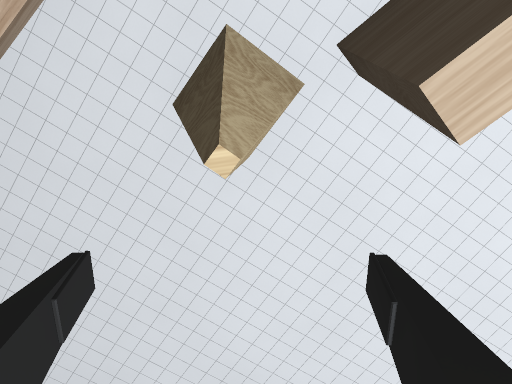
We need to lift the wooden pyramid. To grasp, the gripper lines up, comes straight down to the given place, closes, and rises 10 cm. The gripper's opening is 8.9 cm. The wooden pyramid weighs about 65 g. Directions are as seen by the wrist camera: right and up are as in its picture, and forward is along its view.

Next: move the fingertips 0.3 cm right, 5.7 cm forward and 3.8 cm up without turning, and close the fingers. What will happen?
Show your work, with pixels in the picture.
Open fingertips: (143, 162) and (343, 163)
Their height above the table: 4.5 cm
Way in: clear.
The fingers overlap it by 2.7 cm from their tips.
They meet a corner or a slope.
That's too steep for friction to hold.
Answer: It slips out as the fingers close.
